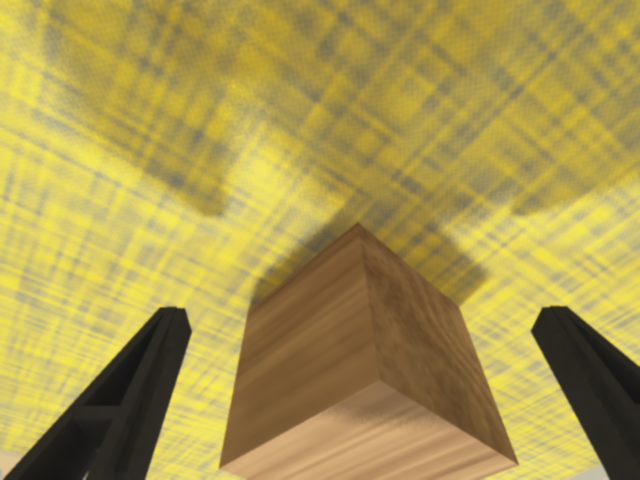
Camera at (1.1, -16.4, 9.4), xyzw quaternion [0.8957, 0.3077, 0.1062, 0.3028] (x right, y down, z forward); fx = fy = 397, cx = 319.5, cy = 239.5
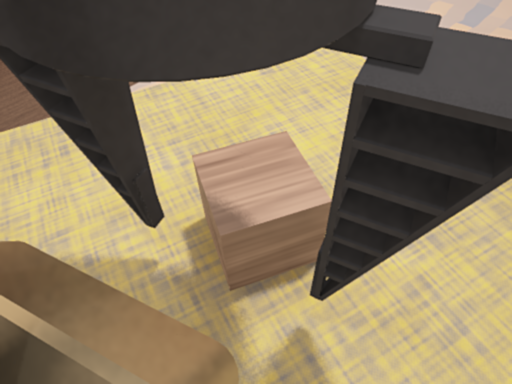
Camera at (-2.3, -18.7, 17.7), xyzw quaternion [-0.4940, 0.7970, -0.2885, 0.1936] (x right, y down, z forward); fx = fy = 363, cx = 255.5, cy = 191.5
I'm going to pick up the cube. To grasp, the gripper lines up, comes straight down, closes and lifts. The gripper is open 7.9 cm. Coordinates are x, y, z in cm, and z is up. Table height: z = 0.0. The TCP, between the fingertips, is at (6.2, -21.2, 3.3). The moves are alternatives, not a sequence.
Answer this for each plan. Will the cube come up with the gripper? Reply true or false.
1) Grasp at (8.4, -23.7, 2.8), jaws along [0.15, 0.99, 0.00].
true
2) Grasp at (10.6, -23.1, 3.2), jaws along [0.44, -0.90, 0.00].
false
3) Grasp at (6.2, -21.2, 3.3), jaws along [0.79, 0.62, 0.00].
false
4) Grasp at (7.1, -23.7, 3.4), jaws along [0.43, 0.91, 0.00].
true
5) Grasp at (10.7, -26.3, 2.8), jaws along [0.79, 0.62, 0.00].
false
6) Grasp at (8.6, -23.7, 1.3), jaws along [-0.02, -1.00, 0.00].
true
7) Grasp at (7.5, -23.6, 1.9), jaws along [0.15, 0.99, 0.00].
true
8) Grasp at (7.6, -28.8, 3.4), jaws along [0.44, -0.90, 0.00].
false
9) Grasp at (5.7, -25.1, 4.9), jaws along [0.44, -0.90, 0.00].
false
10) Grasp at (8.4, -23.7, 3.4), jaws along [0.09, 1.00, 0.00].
true
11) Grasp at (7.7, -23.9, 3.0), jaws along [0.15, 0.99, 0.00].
true
